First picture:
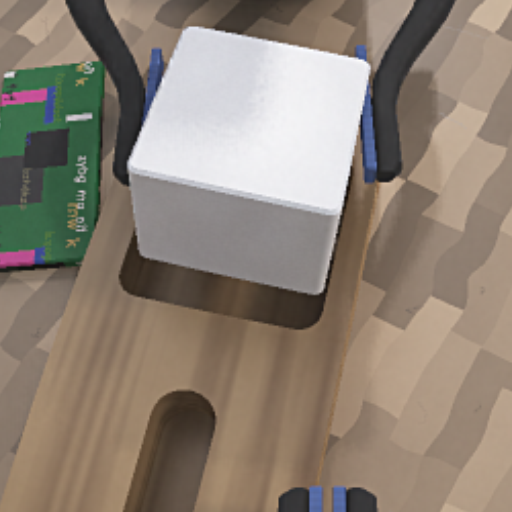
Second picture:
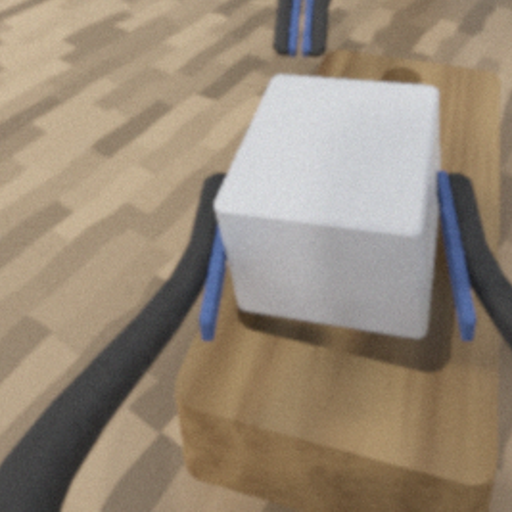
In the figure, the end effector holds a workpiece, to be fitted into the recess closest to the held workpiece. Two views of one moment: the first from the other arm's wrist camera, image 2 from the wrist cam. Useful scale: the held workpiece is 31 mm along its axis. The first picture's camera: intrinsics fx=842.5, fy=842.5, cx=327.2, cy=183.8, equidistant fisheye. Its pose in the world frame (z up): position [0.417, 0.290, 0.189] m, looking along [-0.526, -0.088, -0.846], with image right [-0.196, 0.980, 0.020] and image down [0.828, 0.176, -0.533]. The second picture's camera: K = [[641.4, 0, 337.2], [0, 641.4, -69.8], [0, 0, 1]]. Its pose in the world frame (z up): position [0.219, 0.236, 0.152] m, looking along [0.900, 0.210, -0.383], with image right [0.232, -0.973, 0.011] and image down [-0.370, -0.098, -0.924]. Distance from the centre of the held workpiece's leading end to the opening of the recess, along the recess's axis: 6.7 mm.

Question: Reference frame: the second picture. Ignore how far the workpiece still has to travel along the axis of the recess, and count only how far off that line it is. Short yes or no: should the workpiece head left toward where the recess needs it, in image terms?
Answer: No
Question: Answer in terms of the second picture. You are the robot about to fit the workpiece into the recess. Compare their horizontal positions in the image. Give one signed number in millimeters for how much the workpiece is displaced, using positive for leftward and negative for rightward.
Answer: +2.7 mm
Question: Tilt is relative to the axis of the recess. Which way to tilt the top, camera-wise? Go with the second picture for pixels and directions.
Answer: Away from the camera.
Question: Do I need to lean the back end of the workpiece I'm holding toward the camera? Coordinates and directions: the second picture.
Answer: No.
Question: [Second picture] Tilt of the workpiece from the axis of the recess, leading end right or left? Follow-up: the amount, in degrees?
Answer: right, 5°
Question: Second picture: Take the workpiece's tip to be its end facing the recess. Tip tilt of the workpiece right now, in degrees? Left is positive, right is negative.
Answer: -5°
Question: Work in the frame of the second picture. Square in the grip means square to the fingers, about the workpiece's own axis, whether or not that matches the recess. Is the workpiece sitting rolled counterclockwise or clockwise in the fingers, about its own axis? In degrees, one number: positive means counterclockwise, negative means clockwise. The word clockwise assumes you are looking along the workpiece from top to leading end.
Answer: -12
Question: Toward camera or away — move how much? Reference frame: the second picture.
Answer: 1.4 mm away from the camera.
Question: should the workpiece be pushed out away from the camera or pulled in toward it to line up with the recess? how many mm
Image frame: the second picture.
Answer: pushed out away from the camera, 1.4 mm
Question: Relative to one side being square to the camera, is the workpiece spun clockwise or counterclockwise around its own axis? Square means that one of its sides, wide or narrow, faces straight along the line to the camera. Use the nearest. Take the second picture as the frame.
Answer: clockwise
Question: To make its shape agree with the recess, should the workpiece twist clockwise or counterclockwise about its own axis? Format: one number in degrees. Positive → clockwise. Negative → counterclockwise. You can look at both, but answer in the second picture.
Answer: +1
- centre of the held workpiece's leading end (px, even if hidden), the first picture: (249, 201)
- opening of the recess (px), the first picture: (238, 221)
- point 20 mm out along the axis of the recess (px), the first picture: (232, 174)
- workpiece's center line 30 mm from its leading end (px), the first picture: (255, 113)
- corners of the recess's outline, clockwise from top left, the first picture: (172, 124), (356, 157), (317, 333), (113, 291)
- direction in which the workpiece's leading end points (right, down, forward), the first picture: [-0.11, 0.59, 0.80]
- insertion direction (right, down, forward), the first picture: [-0.02, 0.53, 0.85]
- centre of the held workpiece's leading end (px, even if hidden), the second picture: (347, 240)
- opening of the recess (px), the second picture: (358, 257)
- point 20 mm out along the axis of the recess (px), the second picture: (360, 192)
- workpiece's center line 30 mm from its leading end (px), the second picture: (336, 143)
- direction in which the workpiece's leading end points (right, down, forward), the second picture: [0.09, 0.89, 0.44]
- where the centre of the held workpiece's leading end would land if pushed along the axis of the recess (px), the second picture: (346, 261)
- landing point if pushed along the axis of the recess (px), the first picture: (251, 216)
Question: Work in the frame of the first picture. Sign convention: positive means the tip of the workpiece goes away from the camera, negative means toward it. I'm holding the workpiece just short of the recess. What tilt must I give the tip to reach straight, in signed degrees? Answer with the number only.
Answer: 3
